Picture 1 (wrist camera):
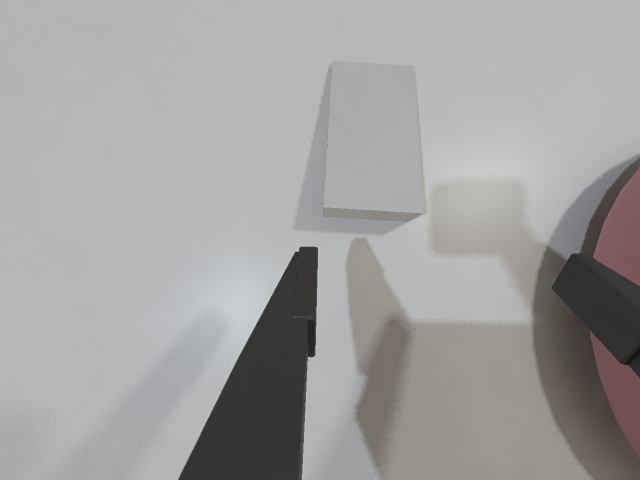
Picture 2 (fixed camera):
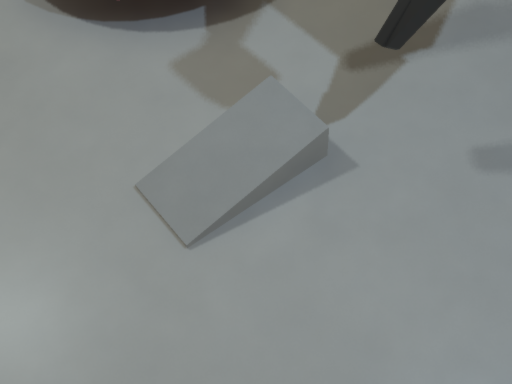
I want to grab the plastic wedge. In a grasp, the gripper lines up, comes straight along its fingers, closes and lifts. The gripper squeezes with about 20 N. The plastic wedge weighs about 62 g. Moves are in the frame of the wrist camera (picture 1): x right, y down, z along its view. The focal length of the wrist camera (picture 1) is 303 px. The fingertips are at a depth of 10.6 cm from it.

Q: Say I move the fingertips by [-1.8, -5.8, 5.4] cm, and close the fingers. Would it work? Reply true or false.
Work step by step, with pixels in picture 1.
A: Open fingertips: [284, 147] and [444, 151]
Their height above the table: 2.1 cm
Way in: clear.
The fingers overlap it by 0.3 cm from their tips.
Width at the pads: 5.0 cm
Once gripped, the pads press on it about 5° from head-on.
Weight: about 62 g
Center of mass: [370, 155]
The pads can hold that.
Answer: true
